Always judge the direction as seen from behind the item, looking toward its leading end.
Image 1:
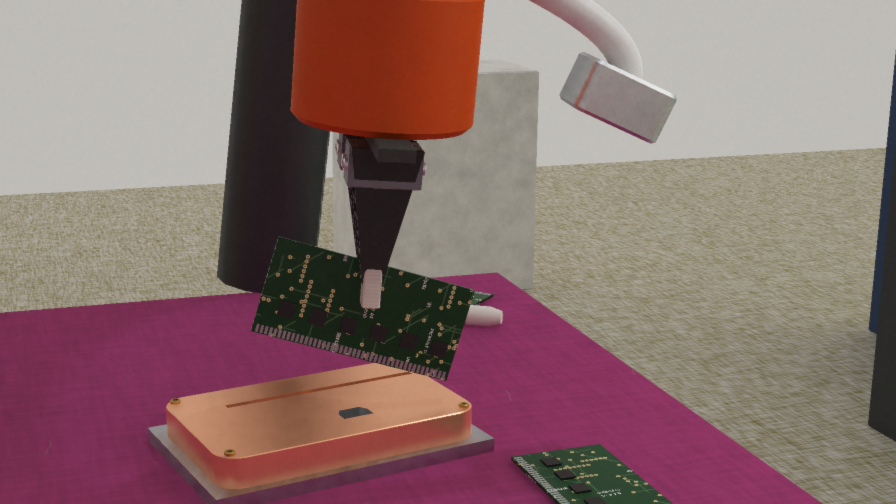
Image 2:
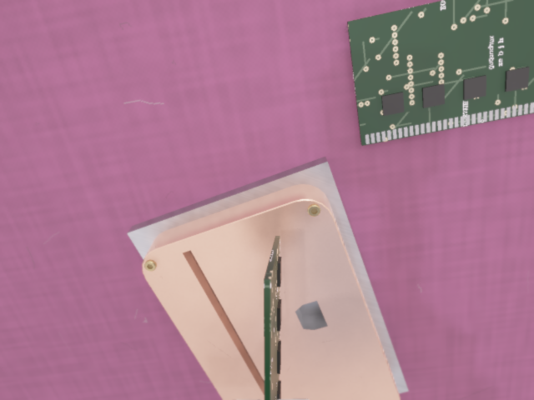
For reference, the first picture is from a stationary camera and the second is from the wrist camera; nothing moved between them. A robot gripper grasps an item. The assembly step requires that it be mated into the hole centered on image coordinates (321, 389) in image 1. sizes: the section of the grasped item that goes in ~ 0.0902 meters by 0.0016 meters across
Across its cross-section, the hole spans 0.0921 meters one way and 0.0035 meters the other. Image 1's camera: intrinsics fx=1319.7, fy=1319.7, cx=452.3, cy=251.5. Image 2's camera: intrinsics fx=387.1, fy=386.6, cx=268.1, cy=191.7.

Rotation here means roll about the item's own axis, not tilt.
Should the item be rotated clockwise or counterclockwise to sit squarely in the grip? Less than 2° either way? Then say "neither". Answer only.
neither
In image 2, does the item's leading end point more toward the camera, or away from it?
Away
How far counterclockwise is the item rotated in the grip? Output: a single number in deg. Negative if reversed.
-1
